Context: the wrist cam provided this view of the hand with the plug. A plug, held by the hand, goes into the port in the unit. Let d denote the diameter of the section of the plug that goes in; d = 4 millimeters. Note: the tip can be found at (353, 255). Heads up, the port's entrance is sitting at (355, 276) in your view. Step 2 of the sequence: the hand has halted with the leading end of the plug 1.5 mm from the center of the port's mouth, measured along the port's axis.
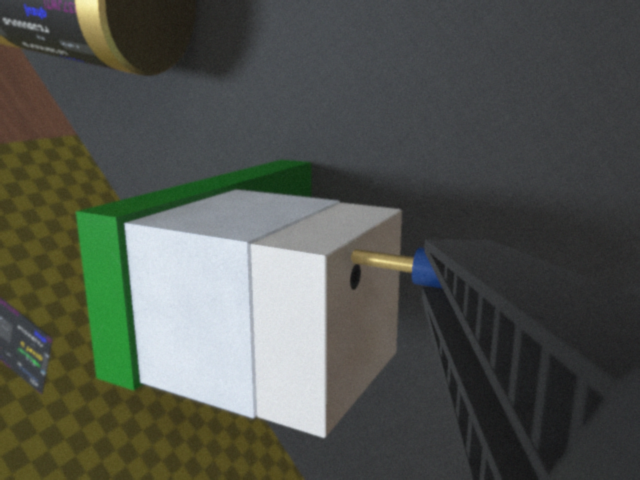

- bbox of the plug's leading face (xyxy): [350, 250, 355, 260]
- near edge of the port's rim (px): (352, 276)
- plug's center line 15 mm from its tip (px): (406, 264)
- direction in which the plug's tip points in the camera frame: [-0.89, -0.13, 0.44]
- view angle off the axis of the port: 68°
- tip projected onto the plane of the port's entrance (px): (348, 255)
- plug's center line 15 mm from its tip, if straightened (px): (406, 264)

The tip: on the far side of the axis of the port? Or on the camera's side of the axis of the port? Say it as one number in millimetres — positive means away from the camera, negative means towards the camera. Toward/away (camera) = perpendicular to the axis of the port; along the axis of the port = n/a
-7.6

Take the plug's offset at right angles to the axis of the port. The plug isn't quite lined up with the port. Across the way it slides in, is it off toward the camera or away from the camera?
toward
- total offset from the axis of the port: 9.4 mm
